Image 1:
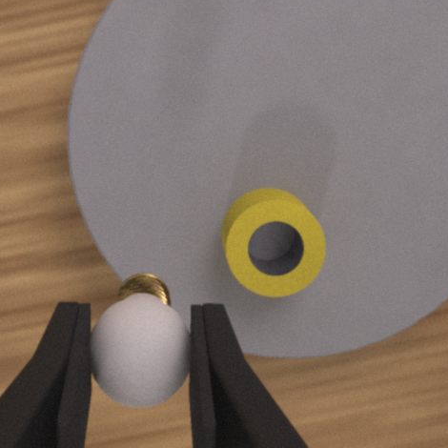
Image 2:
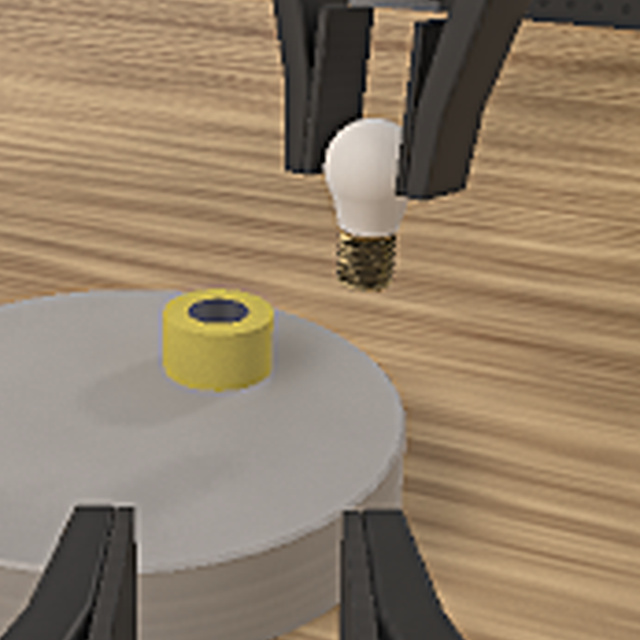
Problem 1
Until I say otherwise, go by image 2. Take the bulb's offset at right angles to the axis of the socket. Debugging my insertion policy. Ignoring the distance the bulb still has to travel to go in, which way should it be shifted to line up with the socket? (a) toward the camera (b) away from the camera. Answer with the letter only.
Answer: b

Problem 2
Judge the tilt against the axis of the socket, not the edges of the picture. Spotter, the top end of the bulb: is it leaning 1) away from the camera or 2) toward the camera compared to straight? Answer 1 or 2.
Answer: 1

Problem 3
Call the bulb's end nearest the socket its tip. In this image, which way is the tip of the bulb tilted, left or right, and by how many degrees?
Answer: Left, 2 degrees

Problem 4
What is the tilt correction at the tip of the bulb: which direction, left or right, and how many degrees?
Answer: Right, 2°

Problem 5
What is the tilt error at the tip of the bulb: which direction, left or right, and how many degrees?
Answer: Left, 2°

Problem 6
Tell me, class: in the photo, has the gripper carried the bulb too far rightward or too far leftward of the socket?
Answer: It has carried it too far rightward.

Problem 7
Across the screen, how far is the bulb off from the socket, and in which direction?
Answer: 30.5 mm to the right
